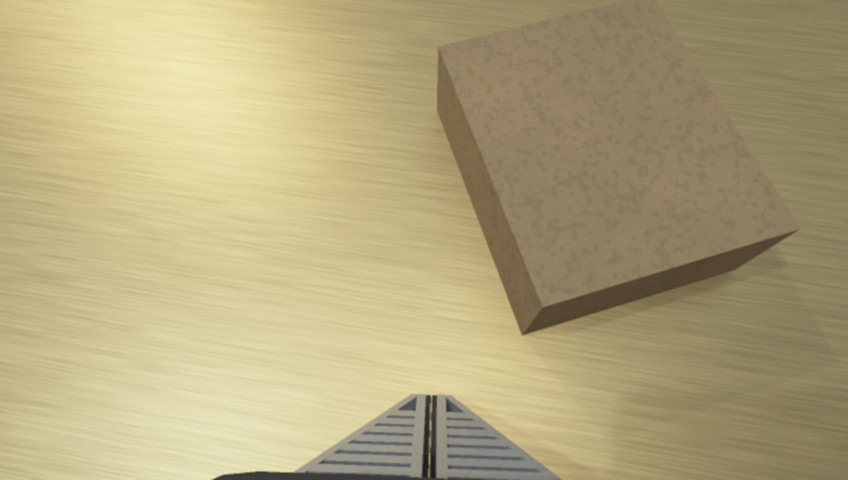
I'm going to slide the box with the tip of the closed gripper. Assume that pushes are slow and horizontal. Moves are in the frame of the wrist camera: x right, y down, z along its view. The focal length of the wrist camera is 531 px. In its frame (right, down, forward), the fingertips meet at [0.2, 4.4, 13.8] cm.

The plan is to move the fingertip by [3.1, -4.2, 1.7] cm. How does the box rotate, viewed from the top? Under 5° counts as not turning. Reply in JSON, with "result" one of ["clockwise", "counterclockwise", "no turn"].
{"result": "counterclockwise"}

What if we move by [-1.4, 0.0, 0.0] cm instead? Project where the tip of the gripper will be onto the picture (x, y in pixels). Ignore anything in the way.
[376, 408]
